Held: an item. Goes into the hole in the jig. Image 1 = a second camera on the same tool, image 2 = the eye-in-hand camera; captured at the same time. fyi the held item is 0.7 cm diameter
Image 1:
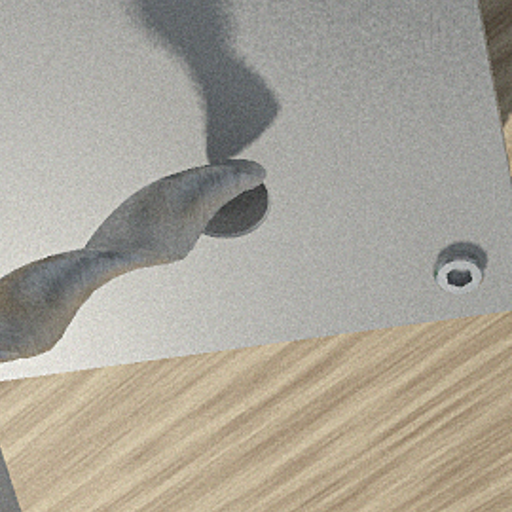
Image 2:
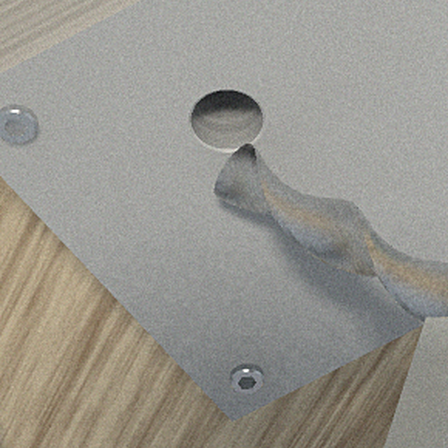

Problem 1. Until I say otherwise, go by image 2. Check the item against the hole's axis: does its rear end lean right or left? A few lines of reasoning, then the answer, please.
Leading end at [233, 170]
30 mm back along its center line: [412, 276]
If it were straight, that would be at [242, 345]
The difference has a component of 174.7 px right
At about 10.61 px/mm, that's 174.7 / 10.61 = 16.5 mm
Its rear end leans asin(16.5 / 30) = 33° that way, so its leading end points left
So: right

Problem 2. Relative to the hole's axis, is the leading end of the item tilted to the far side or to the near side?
far side

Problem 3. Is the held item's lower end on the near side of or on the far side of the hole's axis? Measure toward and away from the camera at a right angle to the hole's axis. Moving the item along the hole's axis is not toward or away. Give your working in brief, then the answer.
Image 2: leading end at [233, 170], hole at [227, 121]
Image 1: leading end at [234, 175], hole at [224, 201]
Let g be the gap along the axis, d the offset away from image 2's camera, and s the offset to the right in image 2
s ≈ 0.4 mm
In image 2 it looks 5.4 mm out along the axis: 0.52 g + 0.85 d = 5.4
In image 1 it looks -2.3 mm out along the axis: 0.56 g - 0.8 d - 0.21 s = -2.3
Solving: g = 2.7 mm, d = 4.7 mm
So: far side
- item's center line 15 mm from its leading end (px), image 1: [127, 246]
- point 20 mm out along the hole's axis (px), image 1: [216, 337]
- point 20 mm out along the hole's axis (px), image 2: [232, 227]
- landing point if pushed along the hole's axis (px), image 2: [233, 156]
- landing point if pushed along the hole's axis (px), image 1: [235, 159]
